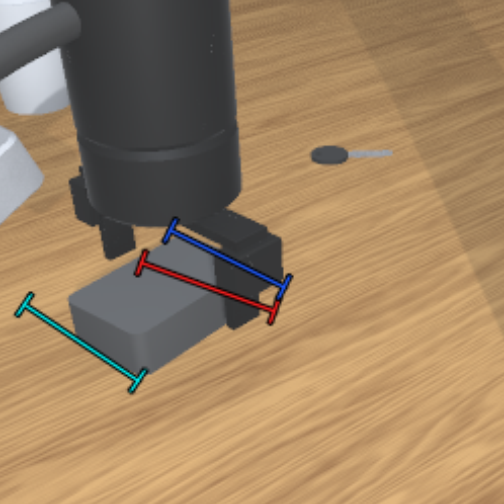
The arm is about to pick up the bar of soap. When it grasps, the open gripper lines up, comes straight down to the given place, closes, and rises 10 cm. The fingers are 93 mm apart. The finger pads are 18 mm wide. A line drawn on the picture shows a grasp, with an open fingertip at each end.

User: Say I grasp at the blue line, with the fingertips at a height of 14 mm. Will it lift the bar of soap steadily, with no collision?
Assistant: No
